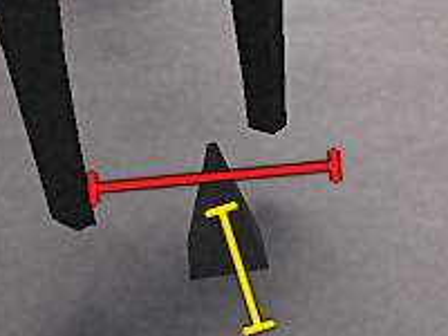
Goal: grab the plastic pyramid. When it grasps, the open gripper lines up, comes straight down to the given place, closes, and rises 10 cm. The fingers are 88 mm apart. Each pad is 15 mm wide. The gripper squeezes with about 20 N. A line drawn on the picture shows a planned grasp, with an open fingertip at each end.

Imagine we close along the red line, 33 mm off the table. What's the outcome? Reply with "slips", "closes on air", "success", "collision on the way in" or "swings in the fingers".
success
